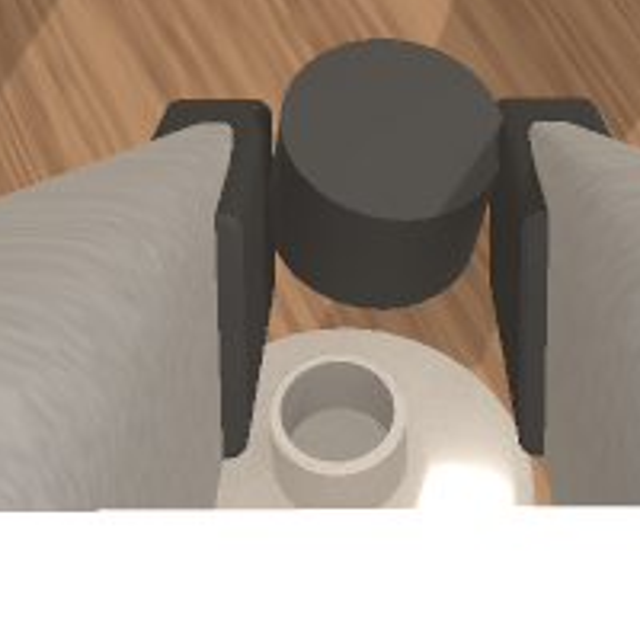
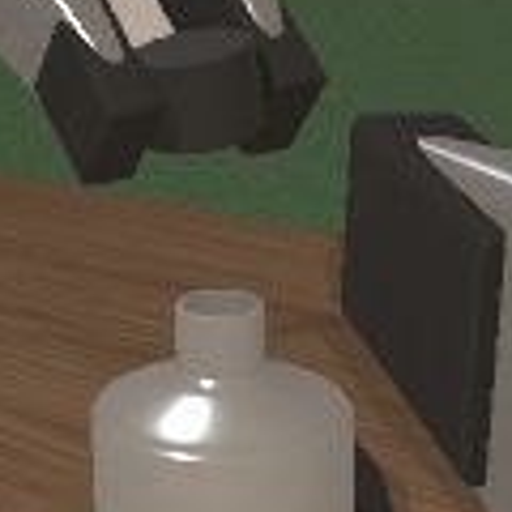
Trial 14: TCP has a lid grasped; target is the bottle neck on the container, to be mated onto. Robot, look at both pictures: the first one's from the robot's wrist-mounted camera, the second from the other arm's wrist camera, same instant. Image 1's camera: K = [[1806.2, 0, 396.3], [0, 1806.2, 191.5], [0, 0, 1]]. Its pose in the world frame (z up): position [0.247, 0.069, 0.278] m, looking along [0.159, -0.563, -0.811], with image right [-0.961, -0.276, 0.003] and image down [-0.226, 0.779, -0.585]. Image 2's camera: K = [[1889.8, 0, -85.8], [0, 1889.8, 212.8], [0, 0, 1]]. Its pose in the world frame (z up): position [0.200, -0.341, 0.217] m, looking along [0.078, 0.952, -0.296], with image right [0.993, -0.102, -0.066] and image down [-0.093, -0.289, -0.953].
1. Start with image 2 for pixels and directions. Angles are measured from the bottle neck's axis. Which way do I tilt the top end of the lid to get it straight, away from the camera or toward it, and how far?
Away from the camera, 4 degrees
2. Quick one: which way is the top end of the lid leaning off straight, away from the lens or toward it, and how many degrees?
Toward the lens, 4°
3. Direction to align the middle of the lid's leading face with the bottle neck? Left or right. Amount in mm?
Right, 2.1 mm
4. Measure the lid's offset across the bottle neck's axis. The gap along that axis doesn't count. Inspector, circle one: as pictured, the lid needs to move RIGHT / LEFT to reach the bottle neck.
Right
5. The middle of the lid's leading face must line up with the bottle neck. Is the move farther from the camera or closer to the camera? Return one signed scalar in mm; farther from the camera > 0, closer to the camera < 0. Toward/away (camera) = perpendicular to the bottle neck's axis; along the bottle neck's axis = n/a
4.8
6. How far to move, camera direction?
4.8 mm away from the camera.
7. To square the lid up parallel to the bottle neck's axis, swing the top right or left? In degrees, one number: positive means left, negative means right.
-7
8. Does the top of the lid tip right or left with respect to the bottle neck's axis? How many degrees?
Left, 7 deg
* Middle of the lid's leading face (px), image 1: (372, 220)
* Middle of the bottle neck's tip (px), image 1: (337, 410)
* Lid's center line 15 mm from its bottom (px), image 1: (392, 130)
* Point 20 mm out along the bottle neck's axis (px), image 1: (332, 317)
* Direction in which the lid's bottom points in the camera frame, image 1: [-0.14, 0.57, 0.81]
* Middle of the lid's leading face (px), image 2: (203, 133)
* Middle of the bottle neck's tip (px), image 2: (218, 303)
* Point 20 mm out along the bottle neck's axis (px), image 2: (216, 198)
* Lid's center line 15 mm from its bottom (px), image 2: (191, 51)
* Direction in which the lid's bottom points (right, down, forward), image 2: [0.19, 0.92, 0.33]
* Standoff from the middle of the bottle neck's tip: 33.3 mm
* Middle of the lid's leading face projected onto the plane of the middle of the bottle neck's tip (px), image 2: (207, 312)
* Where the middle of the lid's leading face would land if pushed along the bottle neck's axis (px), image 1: (374, 386)
